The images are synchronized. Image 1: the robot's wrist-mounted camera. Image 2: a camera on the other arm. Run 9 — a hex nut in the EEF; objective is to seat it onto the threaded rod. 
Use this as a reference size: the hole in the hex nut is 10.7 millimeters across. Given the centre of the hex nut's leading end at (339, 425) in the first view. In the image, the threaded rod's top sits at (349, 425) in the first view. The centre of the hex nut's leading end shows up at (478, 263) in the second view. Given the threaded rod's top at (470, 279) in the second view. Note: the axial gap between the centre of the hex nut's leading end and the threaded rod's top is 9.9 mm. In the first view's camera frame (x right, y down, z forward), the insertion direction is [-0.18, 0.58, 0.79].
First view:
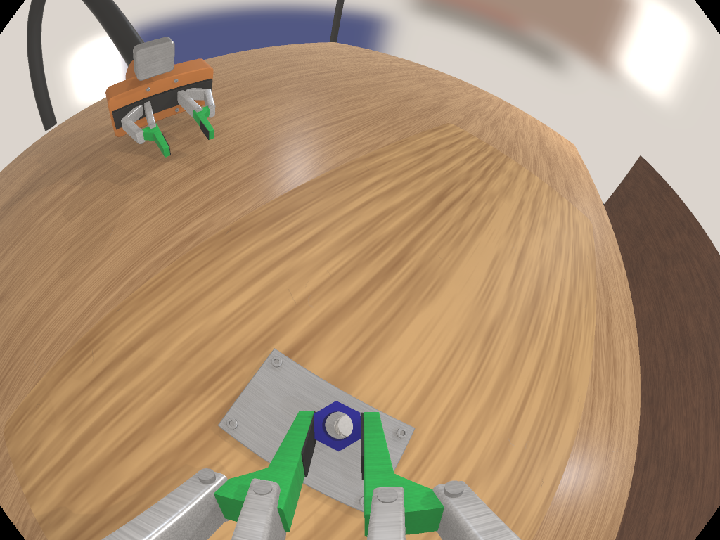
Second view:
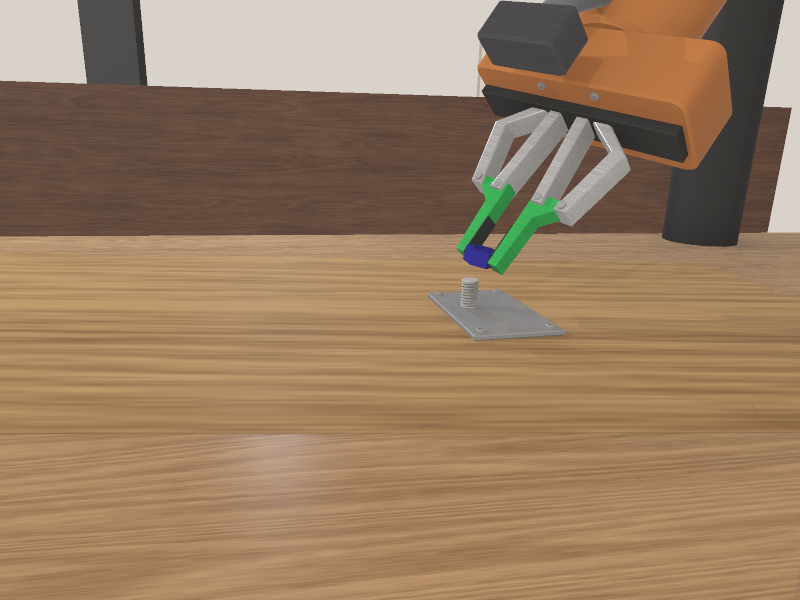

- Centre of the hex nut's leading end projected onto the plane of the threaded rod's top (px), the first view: (336, 426)
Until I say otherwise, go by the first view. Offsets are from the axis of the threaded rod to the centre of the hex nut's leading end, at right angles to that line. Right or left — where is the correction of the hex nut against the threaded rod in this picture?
Right
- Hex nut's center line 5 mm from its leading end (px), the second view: (481, 255)
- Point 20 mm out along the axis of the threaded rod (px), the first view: (357, 422)
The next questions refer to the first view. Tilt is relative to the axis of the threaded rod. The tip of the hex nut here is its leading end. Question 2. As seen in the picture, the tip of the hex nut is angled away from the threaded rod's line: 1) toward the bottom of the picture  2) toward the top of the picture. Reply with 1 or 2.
2
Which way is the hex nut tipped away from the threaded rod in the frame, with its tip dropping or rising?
rising
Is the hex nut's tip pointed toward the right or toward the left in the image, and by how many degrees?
Toward the right, 11°
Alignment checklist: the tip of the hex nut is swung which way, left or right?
right
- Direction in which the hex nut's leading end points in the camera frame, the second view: [-0.22, 0.91, 0.34]
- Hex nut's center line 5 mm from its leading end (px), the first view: (338, 425)
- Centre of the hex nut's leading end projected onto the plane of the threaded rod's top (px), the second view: (477, 280)
